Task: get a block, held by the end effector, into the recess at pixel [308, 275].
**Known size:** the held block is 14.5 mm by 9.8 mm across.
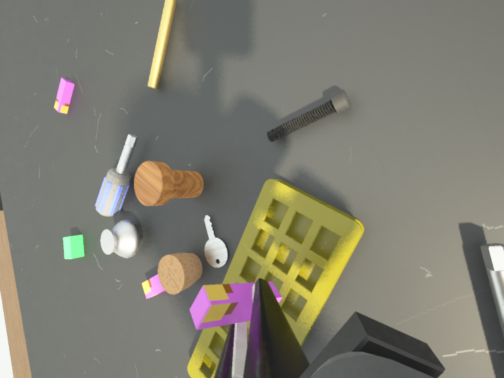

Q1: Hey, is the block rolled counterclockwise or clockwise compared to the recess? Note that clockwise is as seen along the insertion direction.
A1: clockwise
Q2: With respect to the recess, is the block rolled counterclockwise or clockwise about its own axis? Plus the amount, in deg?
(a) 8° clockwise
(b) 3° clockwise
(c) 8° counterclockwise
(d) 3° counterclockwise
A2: a
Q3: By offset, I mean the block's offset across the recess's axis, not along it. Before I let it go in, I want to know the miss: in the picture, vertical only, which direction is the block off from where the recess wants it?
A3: Down
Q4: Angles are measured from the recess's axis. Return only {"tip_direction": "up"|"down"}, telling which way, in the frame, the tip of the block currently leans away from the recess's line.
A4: {"tip_direction": "down"}
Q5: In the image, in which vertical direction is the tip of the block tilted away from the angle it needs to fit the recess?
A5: Down
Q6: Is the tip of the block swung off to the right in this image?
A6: Yes.
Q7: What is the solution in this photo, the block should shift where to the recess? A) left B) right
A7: B
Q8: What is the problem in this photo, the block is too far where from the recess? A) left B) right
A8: A
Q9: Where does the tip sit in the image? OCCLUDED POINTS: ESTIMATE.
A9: [270, 299]
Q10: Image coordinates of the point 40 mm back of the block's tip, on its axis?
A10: [201, 307]
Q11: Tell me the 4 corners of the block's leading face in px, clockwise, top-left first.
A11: [272, 283], [281, 297], [268, 315], [260, 301]
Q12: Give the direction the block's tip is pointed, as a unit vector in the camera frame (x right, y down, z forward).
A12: [0.76, 0.18, 0.62]
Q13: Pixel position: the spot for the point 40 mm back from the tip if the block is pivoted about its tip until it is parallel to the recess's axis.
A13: [220, 337]
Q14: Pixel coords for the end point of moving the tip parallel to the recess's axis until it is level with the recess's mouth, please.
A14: [295, 280]
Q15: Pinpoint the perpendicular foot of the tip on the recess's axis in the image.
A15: [285, 293]
